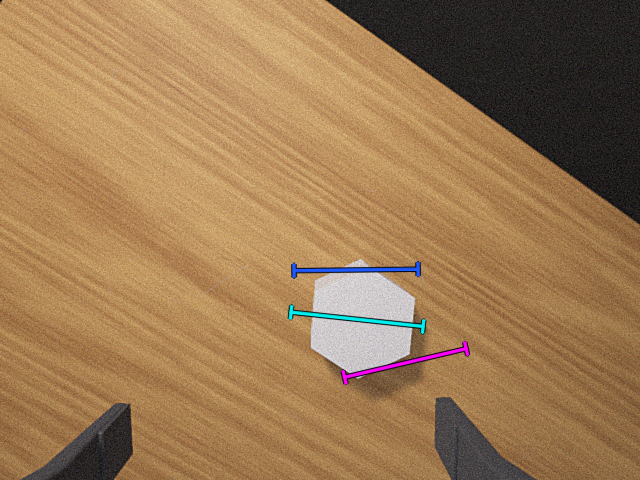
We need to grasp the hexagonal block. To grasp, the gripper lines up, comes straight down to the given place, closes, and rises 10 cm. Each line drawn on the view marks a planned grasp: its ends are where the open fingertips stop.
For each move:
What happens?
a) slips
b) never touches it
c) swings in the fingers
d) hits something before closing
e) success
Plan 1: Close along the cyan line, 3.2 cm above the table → e
